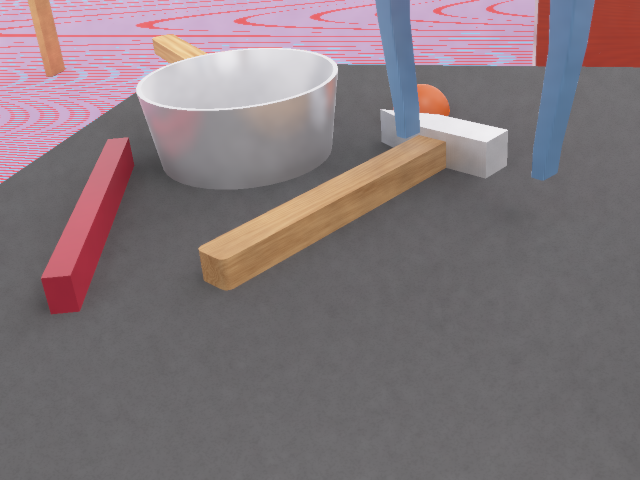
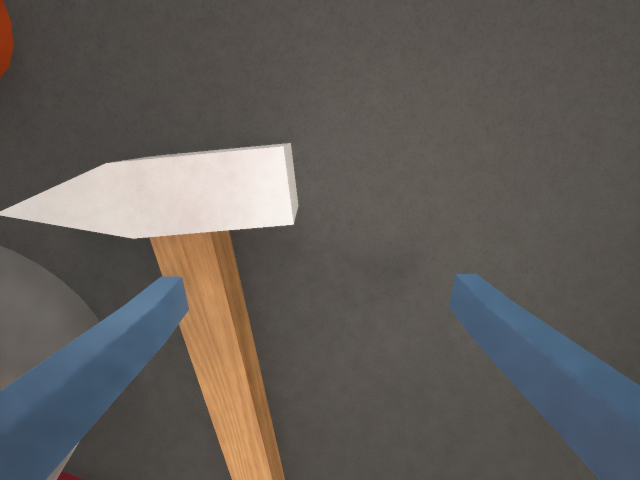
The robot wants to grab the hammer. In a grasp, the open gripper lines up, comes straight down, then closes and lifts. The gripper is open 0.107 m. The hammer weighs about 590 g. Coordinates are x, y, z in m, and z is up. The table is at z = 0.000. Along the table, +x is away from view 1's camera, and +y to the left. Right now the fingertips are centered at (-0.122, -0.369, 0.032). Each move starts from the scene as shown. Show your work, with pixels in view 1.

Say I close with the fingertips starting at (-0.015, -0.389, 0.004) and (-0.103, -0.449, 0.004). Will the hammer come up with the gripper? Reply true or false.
Open fingertips: (474, 131) and (580, 170)
Their height above the table: 0.004 m
Way in: clear.
Between the pads: nothing. They close 0.015 m to the side of it.
Answer: false

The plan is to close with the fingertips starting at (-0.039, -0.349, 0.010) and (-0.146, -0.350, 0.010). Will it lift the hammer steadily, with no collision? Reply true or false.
Open fingertips: (427, 139) and (449, 198)
Their height above the table: 0.010 m
Way in: a finger hits the hammer at (417, 119).
Answer: false
